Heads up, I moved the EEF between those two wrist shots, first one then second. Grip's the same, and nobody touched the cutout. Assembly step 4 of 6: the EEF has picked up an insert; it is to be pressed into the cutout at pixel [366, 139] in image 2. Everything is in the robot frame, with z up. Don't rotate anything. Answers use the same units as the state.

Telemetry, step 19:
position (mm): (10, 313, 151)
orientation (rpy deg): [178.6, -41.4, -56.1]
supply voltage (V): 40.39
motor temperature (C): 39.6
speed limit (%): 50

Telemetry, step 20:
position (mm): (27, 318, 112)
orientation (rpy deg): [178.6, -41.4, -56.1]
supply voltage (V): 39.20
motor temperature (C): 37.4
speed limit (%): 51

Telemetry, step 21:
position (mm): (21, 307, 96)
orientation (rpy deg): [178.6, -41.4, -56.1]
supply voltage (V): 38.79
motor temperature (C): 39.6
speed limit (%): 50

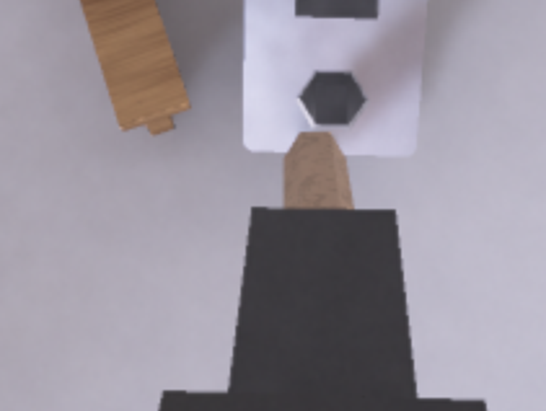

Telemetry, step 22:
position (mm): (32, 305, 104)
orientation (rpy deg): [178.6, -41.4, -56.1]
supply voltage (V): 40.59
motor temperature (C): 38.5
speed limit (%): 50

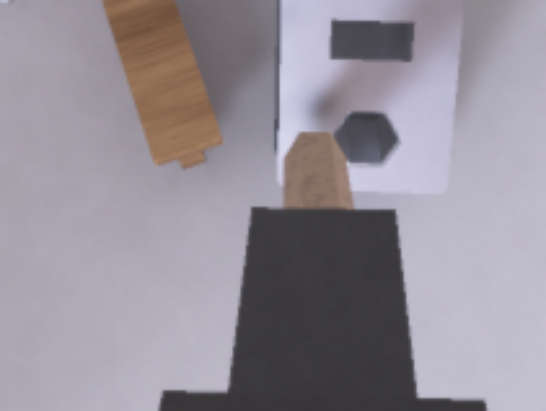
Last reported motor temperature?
38.5 C

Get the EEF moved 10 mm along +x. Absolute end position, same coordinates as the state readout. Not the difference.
(42, 305, 104)
